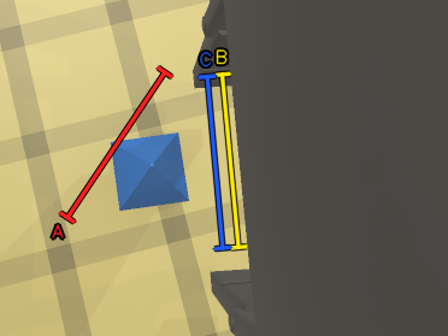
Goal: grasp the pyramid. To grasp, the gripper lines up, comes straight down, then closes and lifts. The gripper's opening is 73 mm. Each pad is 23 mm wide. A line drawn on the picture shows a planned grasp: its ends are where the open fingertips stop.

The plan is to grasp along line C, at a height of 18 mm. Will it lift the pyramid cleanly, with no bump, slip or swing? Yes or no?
No
